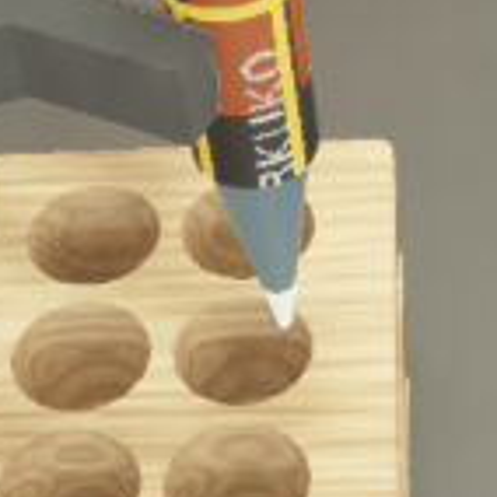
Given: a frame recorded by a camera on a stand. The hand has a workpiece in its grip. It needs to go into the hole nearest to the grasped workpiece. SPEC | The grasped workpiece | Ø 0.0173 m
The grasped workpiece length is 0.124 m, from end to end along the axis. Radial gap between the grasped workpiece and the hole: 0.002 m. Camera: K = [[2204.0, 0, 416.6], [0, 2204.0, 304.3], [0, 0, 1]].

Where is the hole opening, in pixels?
(242, 349)
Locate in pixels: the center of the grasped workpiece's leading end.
(285, 322)
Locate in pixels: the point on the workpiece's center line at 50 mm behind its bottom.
(241, 53)
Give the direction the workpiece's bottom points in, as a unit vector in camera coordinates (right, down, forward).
[0.07, 0.70, 0.71]
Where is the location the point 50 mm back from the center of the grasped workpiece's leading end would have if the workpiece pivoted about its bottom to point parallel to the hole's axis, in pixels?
(251, 75)
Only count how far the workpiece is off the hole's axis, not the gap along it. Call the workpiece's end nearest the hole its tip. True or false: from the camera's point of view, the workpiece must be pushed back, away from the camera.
True
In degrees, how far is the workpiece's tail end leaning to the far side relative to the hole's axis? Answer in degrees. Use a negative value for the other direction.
+5
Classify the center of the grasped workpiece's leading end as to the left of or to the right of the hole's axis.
right
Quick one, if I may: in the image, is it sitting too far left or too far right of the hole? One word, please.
right
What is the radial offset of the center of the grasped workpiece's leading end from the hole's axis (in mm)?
8 mm
